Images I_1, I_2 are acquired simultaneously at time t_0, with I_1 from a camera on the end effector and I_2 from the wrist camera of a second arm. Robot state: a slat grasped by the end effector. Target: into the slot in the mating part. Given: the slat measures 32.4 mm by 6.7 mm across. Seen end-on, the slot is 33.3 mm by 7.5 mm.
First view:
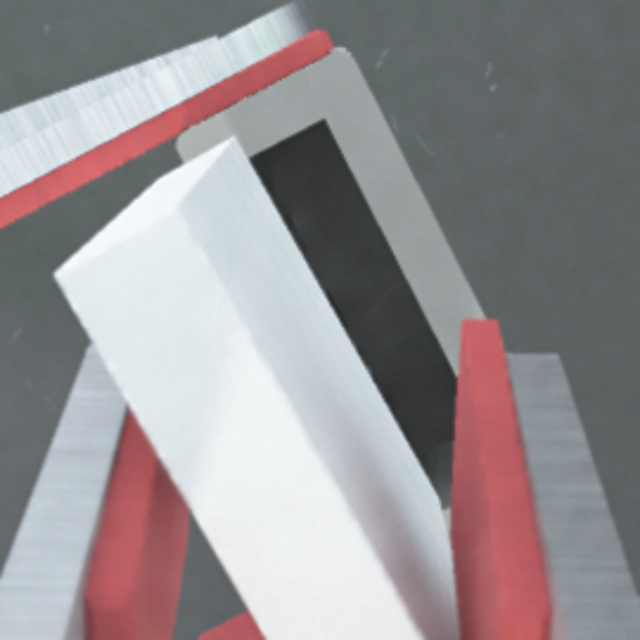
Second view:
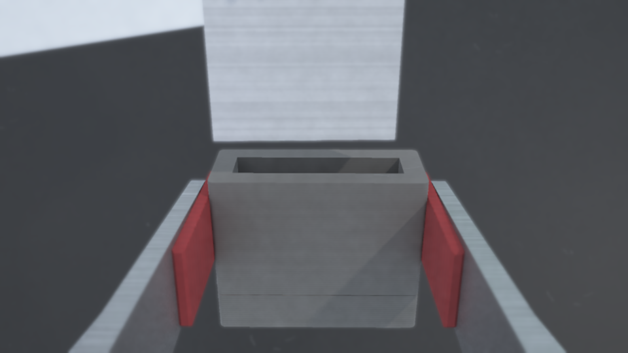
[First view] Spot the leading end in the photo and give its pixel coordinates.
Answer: (300, 340)
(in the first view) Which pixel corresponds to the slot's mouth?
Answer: (376, 321)
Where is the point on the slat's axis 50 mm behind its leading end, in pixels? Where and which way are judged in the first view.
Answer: (289, 480)
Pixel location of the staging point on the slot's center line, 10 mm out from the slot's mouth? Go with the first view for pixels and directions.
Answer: (379, 339)
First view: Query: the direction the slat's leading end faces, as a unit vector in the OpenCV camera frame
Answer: [0.03, -0.18, 0.98]
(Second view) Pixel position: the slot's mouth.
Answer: (318, 165)
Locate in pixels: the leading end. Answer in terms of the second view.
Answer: (304, 134)
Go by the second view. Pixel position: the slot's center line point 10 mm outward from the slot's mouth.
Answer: (318, 117)
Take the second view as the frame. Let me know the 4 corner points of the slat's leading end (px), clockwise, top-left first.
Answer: (218, 128), (389, 127), (395, 140), (213, 142)
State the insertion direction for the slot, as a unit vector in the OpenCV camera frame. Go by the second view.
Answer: [0.00, 0.90, 0.44]
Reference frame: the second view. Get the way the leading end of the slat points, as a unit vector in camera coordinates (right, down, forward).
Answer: [0.00, 0.90, 0.43]
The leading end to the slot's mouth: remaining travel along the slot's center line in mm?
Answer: 9 mm
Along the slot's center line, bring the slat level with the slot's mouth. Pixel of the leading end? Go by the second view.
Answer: (304, 177)
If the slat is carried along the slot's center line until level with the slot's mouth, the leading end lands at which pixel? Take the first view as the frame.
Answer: (302, 324)
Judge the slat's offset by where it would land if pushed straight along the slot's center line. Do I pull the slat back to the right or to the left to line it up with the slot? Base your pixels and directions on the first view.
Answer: right
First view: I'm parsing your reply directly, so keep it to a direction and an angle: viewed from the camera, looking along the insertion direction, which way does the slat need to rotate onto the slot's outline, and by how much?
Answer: clockwise 2°
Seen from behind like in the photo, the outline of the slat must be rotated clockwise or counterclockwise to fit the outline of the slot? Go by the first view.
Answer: clockwise
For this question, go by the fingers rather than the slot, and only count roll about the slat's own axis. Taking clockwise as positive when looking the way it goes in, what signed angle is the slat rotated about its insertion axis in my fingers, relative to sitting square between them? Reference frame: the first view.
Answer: -31°
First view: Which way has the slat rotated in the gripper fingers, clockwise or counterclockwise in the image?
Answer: Counterclockwise
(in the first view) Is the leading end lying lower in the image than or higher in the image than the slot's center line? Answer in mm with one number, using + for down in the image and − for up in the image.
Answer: 0
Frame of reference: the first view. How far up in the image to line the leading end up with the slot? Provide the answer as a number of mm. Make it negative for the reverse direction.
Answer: 0
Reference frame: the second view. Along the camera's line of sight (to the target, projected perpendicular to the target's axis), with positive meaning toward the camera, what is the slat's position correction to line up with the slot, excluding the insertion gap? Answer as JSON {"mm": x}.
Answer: {"mm": -6}
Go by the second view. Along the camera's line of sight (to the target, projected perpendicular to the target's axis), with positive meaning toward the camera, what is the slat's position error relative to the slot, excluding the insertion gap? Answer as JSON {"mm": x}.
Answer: {"mm": 6}
